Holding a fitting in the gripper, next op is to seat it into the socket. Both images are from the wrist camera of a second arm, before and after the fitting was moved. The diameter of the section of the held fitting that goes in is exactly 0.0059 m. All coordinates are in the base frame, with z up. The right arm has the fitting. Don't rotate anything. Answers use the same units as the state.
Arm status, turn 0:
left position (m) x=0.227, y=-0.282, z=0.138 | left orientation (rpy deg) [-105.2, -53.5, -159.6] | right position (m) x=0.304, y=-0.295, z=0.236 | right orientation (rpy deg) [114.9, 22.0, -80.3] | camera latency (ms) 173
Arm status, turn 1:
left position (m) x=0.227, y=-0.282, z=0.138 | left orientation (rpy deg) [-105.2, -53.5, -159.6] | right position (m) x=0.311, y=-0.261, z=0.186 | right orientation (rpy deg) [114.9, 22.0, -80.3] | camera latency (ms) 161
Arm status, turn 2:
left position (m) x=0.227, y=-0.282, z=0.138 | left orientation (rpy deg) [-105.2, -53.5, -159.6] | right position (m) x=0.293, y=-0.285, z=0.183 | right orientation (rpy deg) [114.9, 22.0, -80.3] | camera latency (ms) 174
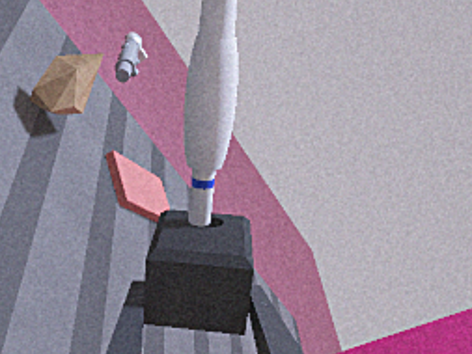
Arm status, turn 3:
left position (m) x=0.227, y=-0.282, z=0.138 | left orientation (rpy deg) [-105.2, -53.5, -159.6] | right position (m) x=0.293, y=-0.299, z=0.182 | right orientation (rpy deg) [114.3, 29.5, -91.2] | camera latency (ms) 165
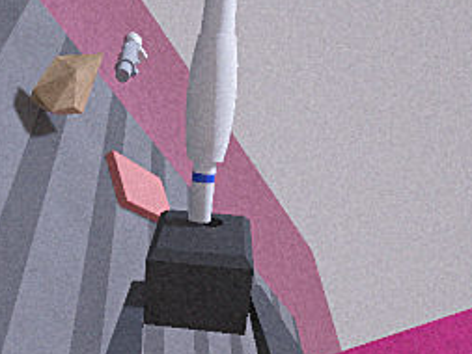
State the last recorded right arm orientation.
[114.3, 29.5, -91.2]
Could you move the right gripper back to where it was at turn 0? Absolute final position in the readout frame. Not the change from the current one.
x=0.304, y=-0.295, z=0.236
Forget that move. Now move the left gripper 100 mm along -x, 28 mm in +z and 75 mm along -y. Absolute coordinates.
x=0.127, y=-0.357, z=0.166
